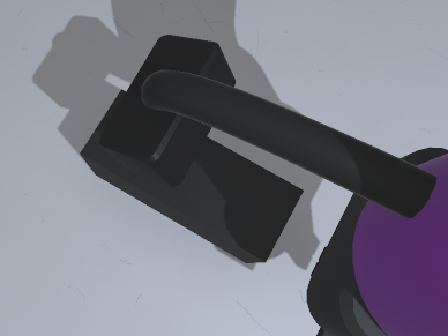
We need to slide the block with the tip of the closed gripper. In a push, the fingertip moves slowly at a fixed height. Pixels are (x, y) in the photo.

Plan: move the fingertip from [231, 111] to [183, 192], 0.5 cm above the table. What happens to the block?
It slides along with almost no turn.
